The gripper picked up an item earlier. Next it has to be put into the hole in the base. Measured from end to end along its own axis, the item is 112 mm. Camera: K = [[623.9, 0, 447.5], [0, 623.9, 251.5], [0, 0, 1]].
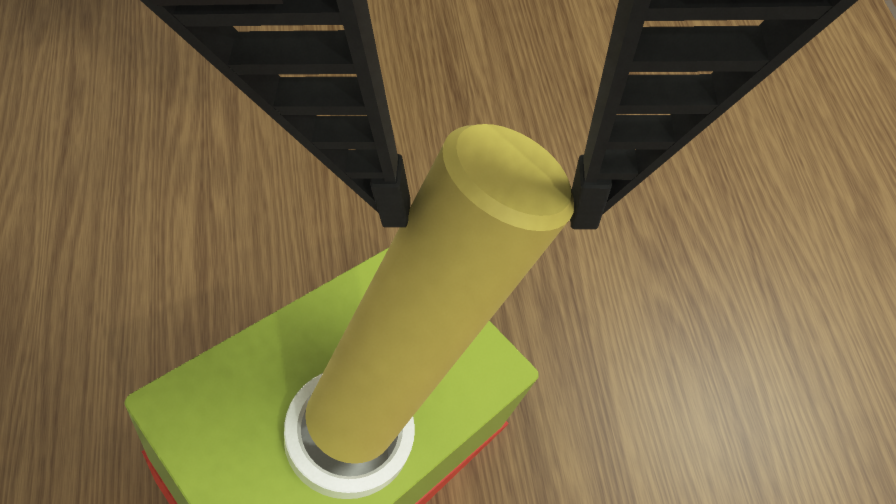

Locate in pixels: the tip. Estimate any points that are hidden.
(349, 421)
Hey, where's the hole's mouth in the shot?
(351, 425)
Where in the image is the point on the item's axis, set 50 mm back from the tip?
(404, 337)
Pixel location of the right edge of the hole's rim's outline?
(398, 436)
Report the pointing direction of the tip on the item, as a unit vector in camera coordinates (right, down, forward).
[-0.39, 0.62, 0.67]
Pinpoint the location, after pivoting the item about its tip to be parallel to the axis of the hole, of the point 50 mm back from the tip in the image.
(368, 344)
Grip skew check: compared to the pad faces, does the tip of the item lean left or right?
Left
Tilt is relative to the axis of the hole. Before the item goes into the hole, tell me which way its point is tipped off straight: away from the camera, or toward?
Toward
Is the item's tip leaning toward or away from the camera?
It's leaning toward the camera.
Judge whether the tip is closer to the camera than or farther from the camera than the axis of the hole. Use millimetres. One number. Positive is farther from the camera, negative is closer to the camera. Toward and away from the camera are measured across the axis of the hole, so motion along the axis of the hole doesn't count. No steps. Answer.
-0.3
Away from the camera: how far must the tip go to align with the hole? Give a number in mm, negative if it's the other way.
0.3
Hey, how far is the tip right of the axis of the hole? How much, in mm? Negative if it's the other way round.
-0.8
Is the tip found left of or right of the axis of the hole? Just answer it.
Left
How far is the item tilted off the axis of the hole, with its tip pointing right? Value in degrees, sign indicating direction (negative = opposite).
-10
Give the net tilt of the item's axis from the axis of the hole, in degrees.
12°
